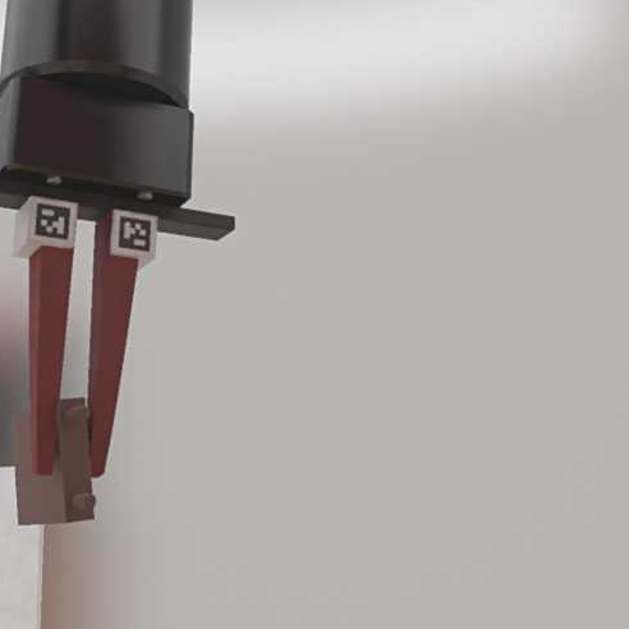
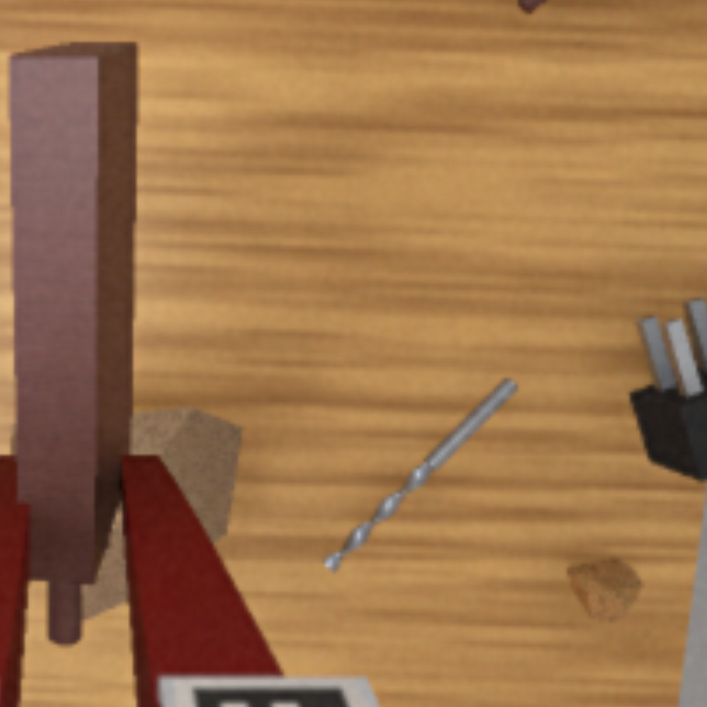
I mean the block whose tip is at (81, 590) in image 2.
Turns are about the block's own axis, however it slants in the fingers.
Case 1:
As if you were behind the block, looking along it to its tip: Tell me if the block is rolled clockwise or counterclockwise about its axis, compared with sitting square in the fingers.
clockwise

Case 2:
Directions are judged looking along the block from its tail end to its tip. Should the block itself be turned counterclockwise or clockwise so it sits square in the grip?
counterclockwise
